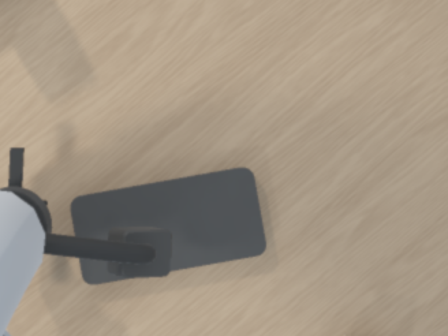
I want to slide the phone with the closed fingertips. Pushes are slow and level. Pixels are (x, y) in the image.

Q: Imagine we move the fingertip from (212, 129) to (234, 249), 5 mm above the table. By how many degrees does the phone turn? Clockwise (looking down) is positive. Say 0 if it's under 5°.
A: 39
